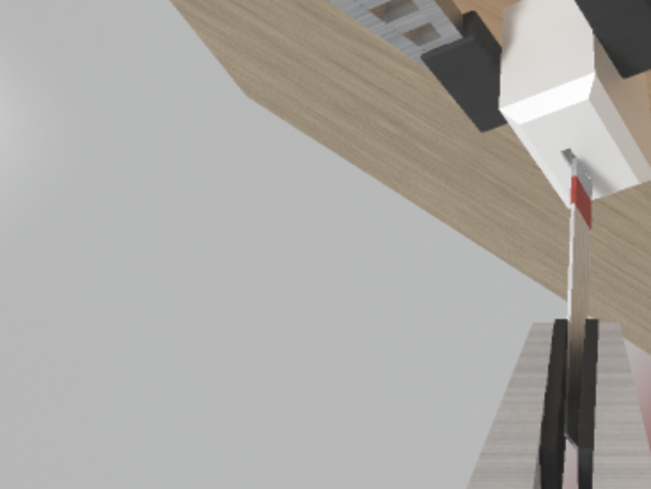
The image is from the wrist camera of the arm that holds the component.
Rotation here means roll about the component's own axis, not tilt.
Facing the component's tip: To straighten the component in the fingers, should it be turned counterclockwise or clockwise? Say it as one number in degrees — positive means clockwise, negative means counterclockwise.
-19
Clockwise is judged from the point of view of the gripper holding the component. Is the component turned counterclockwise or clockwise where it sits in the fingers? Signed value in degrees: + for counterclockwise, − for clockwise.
+19
